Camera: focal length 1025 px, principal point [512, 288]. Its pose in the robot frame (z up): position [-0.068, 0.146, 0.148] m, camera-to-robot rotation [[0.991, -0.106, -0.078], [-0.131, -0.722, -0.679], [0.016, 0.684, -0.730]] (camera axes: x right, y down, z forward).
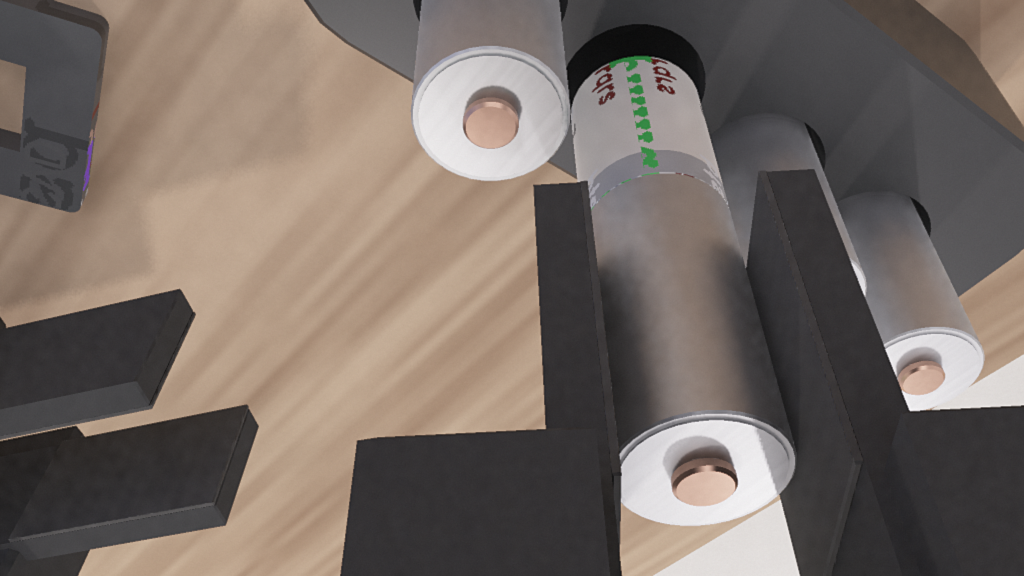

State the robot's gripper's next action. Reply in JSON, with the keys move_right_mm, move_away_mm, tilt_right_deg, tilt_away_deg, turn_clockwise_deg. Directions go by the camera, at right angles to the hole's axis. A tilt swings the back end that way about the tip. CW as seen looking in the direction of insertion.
{"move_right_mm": 0.2, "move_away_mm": -0.7, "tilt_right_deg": 0, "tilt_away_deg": 0, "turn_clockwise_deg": 0}

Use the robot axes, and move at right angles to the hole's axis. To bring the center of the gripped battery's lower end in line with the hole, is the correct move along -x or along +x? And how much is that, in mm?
+x, 0.2 mm

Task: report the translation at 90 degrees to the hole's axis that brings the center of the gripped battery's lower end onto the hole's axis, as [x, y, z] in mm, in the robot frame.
[0.2, 0.8, 0.0]

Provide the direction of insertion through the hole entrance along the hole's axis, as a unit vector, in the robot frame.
[0.00, 0.00, -1.00]

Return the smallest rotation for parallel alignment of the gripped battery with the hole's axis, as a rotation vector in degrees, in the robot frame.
[0, 0, 0]

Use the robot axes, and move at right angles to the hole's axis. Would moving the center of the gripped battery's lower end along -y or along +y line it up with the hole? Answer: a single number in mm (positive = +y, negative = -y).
0.8
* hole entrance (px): [632, 89]
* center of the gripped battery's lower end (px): [634, 111]
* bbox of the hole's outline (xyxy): [560, 23, 705, 149]
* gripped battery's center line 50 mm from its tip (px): [703, 475]
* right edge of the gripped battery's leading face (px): [698, 97]
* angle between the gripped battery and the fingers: 0°
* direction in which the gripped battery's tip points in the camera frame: [-0.02, -0.68, 0.73]
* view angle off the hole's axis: 33°
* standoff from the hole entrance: 3.2 mm
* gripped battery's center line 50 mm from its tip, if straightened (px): [702, 477]
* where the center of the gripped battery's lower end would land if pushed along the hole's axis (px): [631, 95]
